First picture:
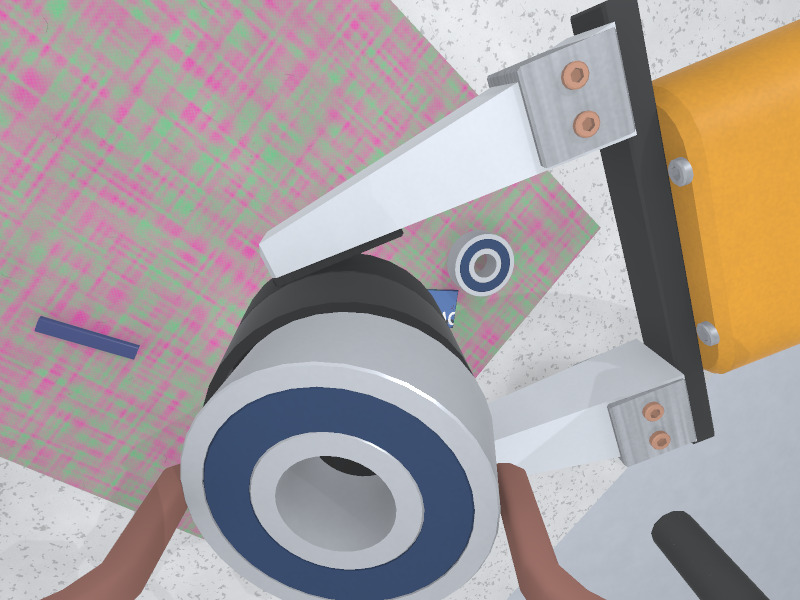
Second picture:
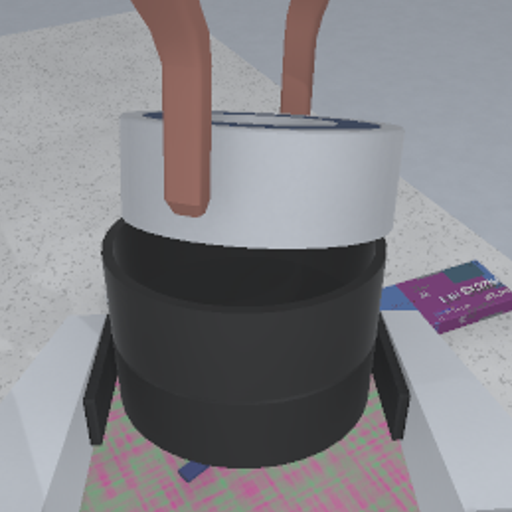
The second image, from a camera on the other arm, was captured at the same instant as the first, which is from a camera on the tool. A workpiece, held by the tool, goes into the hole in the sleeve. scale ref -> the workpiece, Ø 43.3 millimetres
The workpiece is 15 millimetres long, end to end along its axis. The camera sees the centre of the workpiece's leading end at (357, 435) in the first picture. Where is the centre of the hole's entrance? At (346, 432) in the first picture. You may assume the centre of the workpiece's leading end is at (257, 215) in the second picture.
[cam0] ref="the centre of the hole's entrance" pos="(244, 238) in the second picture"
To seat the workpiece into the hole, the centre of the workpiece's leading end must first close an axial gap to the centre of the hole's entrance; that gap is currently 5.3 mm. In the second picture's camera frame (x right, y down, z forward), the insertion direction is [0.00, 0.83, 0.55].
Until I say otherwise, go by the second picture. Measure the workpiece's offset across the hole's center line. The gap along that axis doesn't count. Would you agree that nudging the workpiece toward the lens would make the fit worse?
Yes
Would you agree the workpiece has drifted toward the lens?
Yes
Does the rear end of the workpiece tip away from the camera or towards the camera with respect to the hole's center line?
away
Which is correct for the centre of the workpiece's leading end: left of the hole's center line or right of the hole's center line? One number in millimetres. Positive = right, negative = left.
2.1
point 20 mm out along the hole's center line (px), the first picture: (347, 520)
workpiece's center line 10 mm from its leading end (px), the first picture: (343, 479)
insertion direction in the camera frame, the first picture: [-0.11, -0.35, 0.93]
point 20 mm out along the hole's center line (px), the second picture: (243, 119)
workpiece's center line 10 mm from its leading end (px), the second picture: (260, 152)
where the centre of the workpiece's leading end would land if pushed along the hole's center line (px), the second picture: (257, 245)
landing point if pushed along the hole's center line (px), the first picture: (356, 416)
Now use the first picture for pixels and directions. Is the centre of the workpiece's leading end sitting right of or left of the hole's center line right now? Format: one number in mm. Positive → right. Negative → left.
1.8
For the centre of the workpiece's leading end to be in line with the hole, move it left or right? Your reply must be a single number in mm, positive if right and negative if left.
-1.8
